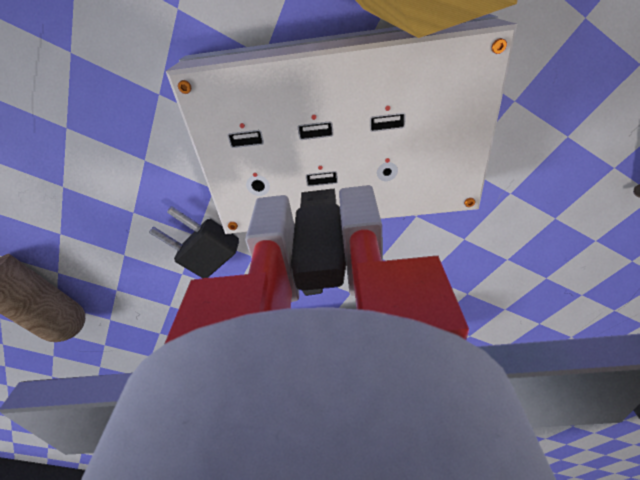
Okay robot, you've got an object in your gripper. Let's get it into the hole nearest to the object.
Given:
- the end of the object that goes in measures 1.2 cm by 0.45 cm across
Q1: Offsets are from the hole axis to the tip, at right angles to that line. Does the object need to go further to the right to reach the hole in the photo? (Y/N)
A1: Y
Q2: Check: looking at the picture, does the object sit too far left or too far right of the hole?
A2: Too far left
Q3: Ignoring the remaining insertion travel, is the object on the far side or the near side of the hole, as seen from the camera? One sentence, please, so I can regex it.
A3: It is on the near side.
